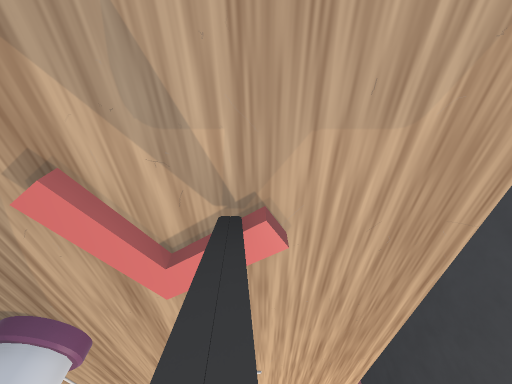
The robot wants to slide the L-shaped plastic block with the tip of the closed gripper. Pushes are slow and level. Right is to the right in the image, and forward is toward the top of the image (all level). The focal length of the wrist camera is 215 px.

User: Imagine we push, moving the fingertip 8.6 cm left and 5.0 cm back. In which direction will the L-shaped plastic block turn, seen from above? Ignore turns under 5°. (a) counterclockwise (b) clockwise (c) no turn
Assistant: c
